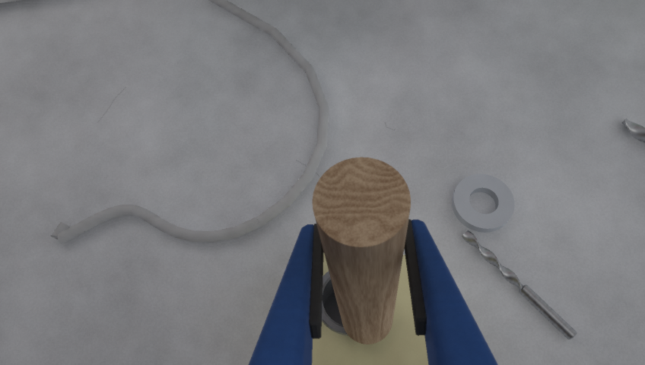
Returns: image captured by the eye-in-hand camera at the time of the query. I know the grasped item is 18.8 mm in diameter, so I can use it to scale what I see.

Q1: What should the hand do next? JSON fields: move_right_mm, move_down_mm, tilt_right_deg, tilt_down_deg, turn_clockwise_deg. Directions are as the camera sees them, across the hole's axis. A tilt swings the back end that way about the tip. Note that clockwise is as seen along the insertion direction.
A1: {"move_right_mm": -6.2, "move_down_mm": -8.0, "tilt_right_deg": 4, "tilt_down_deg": 0, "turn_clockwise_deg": 0}
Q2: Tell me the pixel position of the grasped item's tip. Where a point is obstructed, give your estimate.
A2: (367, 318)
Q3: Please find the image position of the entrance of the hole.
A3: (349, 297)
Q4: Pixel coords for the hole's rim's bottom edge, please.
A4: (350, 325)
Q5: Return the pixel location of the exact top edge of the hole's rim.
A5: (349, 271)
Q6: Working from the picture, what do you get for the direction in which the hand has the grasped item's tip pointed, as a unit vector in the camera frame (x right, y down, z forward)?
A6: [0.09, 0.44, 0.89]
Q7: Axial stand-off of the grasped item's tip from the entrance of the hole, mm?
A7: Hard to tell when looking along the axis: probably 0 to 10 mm. A side view would help.
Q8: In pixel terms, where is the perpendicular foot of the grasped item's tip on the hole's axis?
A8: (349, 297)
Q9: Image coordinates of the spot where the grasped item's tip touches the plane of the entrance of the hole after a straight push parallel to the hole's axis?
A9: (367, 319)
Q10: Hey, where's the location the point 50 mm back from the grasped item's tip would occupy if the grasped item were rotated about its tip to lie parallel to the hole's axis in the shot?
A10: (377, 280)
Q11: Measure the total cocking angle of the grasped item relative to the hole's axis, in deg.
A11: 4°
